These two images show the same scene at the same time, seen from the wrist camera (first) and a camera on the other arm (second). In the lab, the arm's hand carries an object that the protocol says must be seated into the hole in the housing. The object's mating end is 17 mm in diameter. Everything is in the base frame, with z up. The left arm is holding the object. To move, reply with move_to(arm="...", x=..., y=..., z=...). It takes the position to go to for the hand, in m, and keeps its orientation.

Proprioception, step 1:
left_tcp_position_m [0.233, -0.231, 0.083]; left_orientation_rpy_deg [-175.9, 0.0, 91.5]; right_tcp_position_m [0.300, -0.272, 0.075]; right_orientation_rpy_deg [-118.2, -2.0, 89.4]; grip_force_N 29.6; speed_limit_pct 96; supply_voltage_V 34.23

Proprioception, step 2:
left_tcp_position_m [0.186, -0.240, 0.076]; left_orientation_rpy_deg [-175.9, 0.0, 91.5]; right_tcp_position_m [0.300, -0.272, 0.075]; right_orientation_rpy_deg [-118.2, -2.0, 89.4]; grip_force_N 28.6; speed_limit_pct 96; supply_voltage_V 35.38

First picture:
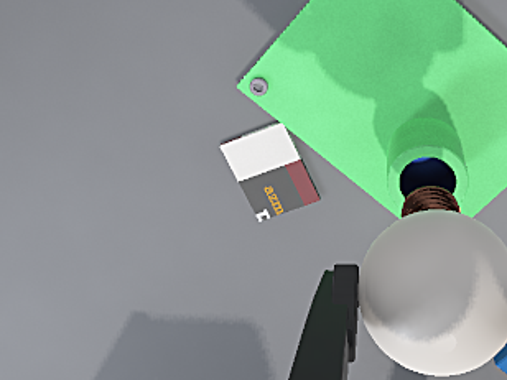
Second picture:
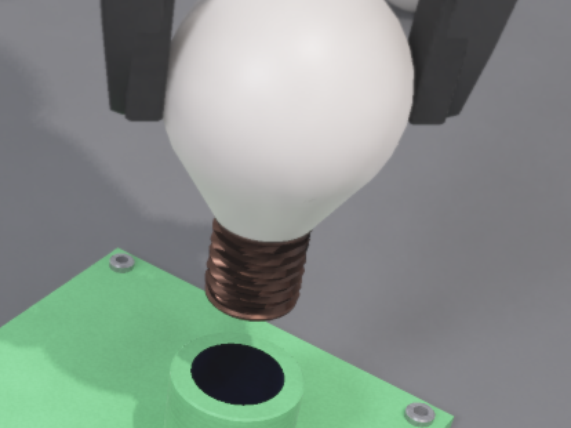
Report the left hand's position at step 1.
[0.233, -0.231, 0.083]
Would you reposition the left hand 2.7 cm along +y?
move_to(arm="left", x=0.186, y=-0.213, z=0.076)
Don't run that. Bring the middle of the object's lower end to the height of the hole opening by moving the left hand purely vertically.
move_to(arm="left", x=0.186, y=-0.240, z=0.058)
